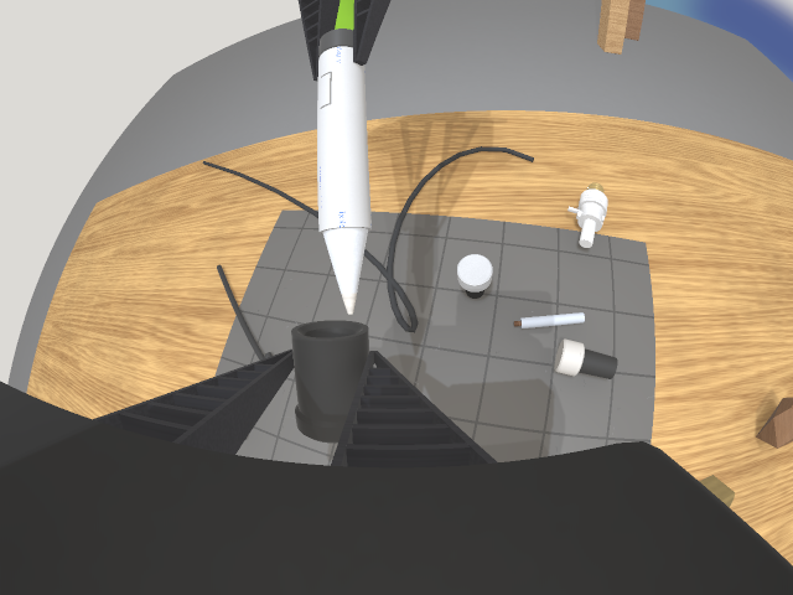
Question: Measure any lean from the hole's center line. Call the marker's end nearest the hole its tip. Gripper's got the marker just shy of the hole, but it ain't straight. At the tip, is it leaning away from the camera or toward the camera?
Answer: Toward
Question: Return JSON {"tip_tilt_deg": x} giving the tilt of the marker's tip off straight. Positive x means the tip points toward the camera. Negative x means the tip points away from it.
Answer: {"tip_tilt_deg": 6.1}
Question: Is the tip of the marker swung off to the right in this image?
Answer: Yes.
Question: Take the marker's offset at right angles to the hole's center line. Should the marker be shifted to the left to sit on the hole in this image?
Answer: Yes
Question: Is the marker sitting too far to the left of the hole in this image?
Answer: No
